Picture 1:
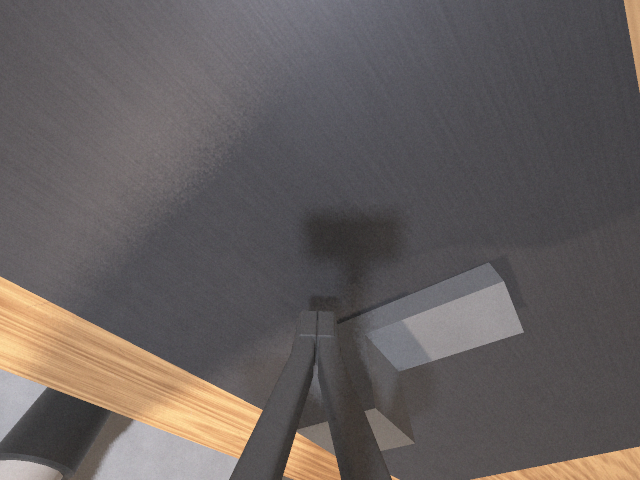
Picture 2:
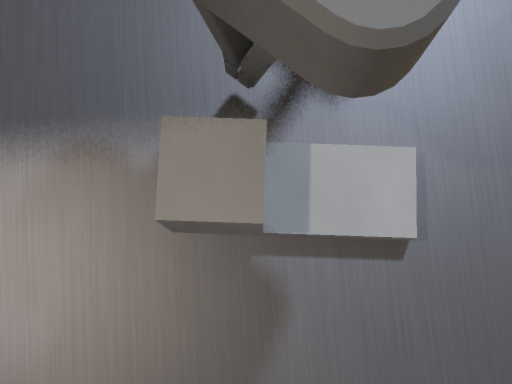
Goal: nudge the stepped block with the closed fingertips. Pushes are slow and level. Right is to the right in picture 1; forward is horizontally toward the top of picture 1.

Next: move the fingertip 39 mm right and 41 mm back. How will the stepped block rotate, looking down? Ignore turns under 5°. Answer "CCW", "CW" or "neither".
CW
